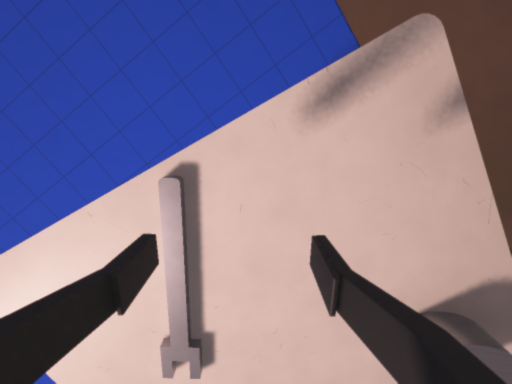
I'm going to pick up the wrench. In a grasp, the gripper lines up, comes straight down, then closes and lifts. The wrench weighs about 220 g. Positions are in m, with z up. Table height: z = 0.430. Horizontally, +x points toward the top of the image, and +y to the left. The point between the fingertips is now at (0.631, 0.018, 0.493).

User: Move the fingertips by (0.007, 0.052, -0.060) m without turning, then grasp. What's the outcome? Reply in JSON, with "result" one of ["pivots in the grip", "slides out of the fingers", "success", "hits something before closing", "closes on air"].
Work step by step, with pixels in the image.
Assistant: Open fingertips: (117, 199) and (222, 200)
Their height above the table: 0.003 m
Way in: clear.
The fingers overlap it by 0.006 m from their tips.
Width at the pads: 0.014 m
Once gripped, the pads press on it head-on.
Weight: about 220 g
Center of mass: (178, 296), 0.082 m horizontally from the middle of where it's gripped
The pads can hold that.
Answer: {"result": "success"}

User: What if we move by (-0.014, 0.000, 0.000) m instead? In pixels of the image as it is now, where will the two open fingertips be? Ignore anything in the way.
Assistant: (160, 273) and (308, 274)

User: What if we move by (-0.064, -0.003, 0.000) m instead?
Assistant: (176, 349) and (309, 349)

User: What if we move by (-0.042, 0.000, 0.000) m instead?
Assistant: (166, 317) and (305, 317)

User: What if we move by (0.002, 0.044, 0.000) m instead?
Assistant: (69, 246) and (223, 247)
